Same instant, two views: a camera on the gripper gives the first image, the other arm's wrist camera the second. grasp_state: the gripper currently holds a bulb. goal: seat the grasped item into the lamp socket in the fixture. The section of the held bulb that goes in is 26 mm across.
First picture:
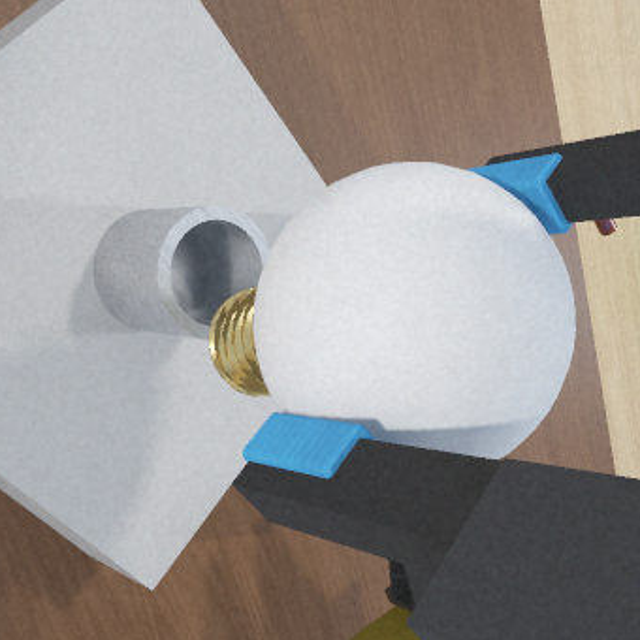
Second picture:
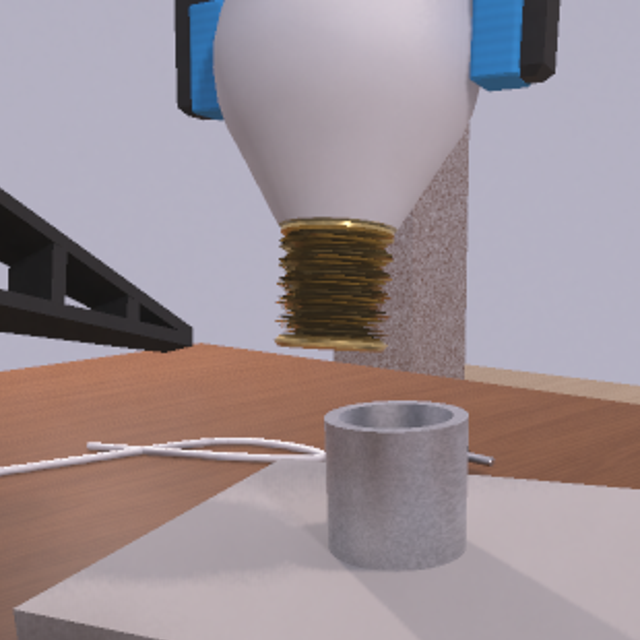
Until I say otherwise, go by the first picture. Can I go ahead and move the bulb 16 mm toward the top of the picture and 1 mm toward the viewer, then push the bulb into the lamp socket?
No. Tilt the bulb's tail end 8° toward the bottom of the picture and 8° away from the viewer, pivoting on its leading end. Then make that move, and guide it straight in.
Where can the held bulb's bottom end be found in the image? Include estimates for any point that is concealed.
(256, 342)
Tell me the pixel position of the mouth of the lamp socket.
(218, 273)
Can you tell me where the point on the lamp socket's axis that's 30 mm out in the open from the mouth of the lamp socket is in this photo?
(294, 277)
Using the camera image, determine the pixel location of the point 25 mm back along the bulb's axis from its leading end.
(313, 335)
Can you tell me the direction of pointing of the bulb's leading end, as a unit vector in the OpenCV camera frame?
[-0.64, 0.07, 0.77]
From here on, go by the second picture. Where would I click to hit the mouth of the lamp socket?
(395, 415)
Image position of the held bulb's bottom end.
(330, 348)
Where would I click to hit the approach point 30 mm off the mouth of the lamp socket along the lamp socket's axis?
(394, 283)
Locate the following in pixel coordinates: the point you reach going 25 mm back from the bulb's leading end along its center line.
(337, 233)
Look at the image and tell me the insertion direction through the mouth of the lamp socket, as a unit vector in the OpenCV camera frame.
[0.04, 0.95, 0.30]
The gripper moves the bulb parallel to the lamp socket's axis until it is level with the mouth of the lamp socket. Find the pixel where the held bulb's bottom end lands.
(332, 422)
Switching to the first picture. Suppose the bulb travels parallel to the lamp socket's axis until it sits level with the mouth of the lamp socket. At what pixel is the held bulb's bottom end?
(216, 336)
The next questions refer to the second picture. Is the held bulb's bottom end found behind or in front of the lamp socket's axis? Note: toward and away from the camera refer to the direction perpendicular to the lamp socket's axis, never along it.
in front
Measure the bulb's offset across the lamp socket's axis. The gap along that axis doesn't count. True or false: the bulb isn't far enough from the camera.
True
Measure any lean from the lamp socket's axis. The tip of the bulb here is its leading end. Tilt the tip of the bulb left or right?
Right
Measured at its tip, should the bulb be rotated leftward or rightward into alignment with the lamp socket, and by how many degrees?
Rightward, 5°
